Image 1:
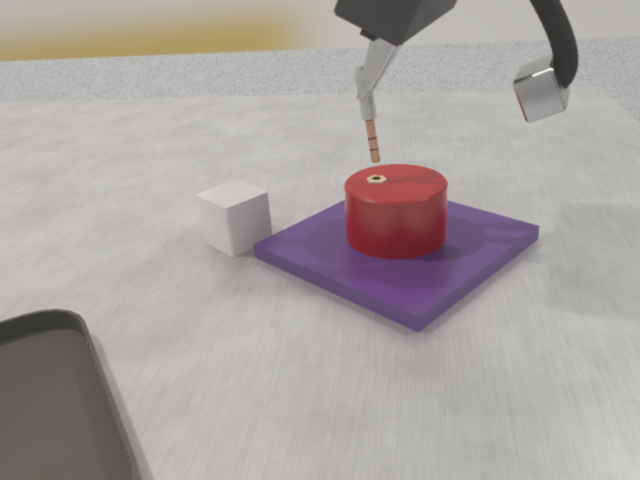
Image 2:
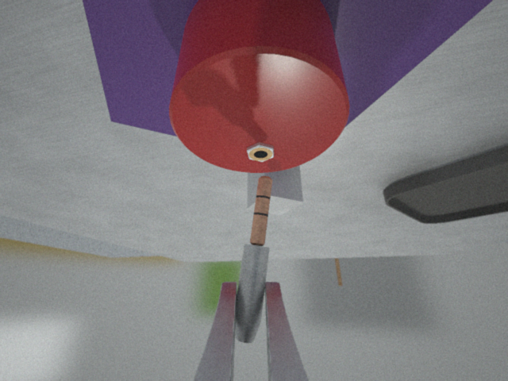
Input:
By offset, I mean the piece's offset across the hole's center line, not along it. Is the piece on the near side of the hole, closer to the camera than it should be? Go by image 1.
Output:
Yes
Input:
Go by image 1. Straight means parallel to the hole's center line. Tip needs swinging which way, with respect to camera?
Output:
Away from the camera.
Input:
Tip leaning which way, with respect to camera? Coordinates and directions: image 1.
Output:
Toward the camera.
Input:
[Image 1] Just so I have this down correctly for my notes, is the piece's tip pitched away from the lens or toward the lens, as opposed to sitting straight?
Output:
Toward
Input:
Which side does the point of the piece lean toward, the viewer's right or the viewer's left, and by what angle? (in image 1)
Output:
The viewer's right, 7°
